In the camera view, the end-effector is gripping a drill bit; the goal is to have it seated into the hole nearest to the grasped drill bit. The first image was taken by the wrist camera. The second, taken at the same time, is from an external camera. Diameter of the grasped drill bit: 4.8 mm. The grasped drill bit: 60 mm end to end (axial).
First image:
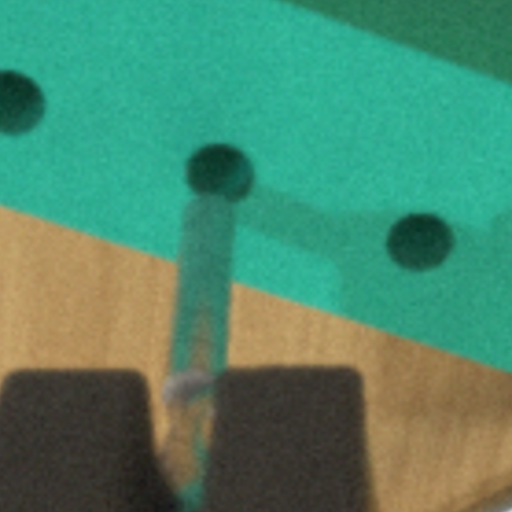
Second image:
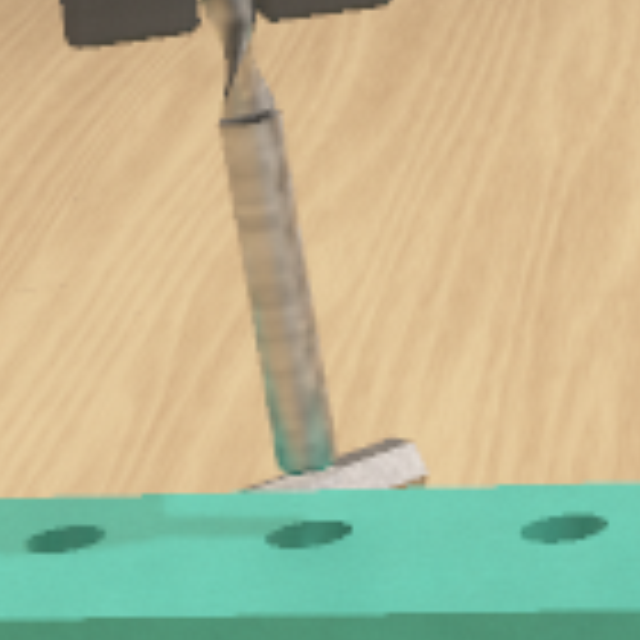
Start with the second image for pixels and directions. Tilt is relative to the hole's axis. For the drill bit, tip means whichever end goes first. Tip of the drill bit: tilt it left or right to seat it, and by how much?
Left by 2°

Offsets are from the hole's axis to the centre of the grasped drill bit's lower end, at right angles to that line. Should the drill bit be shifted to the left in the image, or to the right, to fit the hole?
It should be shifted to the left.

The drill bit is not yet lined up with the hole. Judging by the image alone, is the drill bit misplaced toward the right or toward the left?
Toward the right

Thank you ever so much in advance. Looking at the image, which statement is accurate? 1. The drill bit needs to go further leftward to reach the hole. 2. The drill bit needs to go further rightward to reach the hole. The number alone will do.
1

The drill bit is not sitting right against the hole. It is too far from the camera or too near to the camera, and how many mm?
Too far from the camera, by 1.5 mm.

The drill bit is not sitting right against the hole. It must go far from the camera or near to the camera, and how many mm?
Near to the camera, by 1.5 mm.

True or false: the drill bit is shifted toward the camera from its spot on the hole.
False
